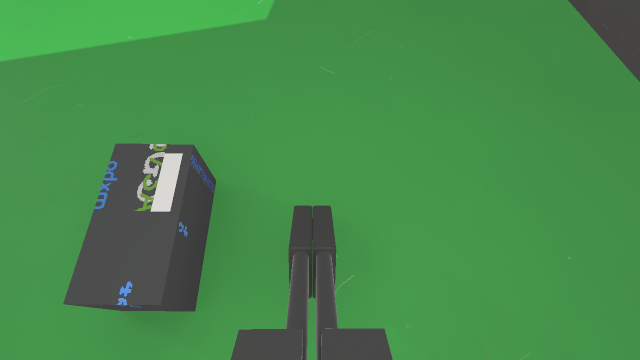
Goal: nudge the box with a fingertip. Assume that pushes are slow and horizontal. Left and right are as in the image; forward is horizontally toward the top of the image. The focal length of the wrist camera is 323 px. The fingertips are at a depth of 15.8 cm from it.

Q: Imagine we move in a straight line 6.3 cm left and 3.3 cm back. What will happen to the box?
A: It slides, and turns clockwise by about 25° (seen from above).
